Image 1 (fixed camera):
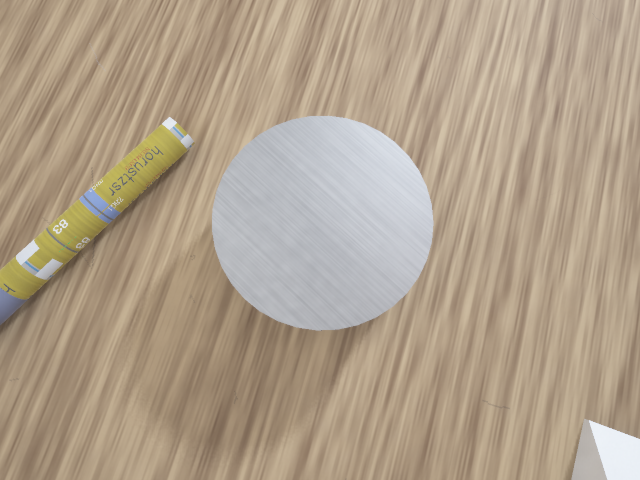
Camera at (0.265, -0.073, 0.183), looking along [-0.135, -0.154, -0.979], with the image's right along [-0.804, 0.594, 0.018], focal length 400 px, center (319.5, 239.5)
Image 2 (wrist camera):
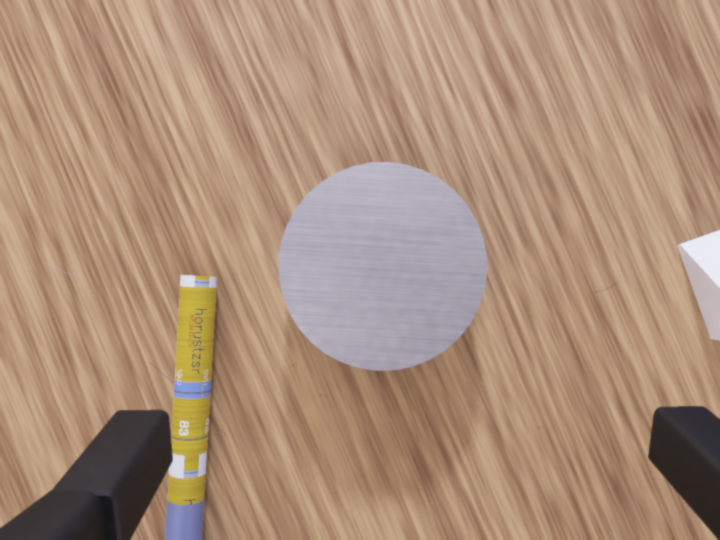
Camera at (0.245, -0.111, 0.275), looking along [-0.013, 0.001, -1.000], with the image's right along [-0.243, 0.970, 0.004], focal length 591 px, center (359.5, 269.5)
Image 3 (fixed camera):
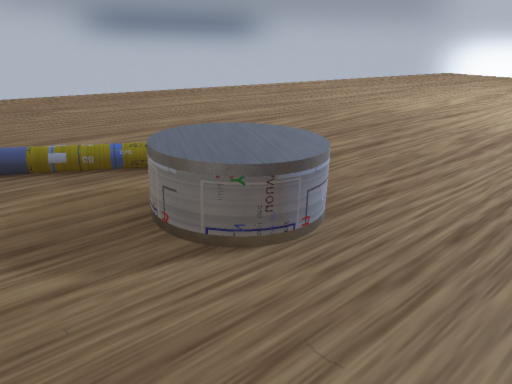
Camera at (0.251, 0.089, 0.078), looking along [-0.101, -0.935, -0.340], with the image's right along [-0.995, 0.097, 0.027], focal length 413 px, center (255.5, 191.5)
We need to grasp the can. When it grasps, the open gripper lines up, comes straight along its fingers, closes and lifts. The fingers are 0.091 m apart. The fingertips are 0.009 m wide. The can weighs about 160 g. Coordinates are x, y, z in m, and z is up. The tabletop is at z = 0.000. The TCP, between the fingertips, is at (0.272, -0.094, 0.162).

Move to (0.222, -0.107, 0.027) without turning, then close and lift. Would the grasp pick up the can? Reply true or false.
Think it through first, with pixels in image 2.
Open fingertips: (273, 226) and (489, 225)
Their height above the table: 0.027 m
Way in: clear.
The fingers overlap it by 0.010 m from their tips.
Width at the pads: 0.081 m
Once gripped, the pads press on it about 10° from head-on.
Weight: about 160 g
Center of mass: (381, 266)
The pads can hold that.
Answer: true

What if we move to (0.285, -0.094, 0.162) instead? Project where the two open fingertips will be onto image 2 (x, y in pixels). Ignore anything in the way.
(154, 505) and (633, 501)

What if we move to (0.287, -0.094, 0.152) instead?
(170, 491) and (607, 488)

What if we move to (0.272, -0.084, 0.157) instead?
(232, 442) and (687, 439)

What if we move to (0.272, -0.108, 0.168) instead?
(86, 425) and (588, 422)
